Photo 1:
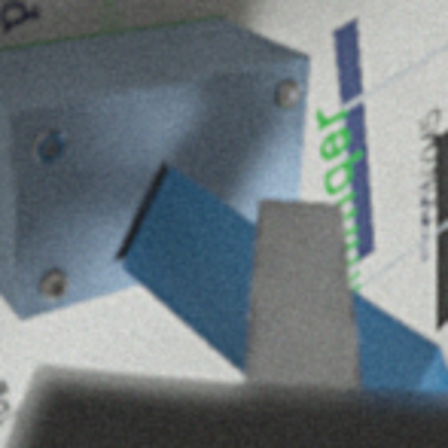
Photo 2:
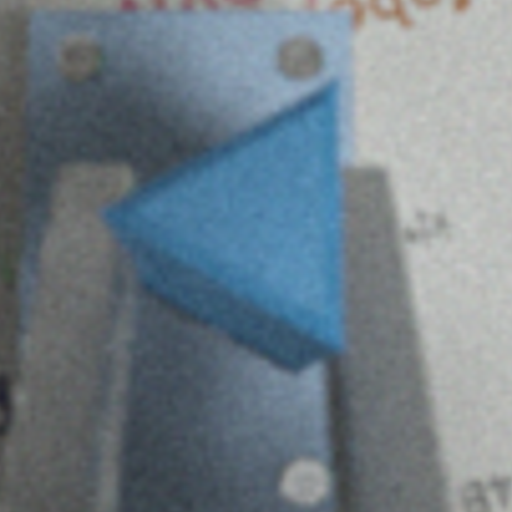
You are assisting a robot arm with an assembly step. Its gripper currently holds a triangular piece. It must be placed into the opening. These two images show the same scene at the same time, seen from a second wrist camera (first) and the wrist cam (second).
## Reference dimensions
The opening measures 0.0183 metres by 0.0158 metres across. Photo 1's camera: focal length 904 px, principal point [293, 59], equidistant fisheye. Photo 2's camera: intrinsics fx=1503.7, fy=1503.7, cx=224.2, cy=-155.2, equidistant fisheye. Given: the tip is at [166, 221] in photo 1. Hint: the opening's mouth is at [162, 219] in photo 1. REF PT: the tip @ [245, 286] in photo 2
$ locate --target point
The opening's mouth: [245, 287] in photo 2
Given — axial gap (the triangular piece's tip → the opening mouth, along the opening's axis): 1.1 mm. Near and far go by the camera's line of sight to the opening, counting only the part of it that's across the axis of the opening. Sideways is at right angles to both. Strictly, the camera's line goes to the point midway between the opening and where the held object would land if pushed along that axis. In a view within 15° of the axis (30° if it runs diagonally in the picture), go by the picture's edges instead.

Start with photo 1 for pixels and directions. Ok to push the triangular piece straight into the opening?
Yes. It's lined up and straight, so push it straight in.
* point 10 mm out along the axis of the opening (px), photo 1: [198, 246]
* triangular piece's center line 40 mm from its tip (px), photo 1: [338, 351]
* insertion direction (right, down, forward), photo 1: [-0.64, -0.28, 0.72]
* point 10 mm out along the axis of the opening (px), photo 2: [246, 278]
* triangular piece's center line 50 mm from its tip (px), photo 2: [258, 223]
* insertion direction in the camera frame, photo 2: [0.00, 0.37, 0.93]
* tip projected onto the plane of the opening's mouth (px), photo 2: [245, 287]
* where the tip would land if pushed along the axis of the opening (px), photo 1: [162, 219]

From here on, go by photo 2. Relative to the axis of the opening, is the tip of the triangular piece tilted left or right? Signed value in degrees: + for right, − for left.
0

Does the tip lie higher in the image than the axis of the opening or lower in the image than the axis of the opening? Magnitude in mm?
higher, 0.1 mm
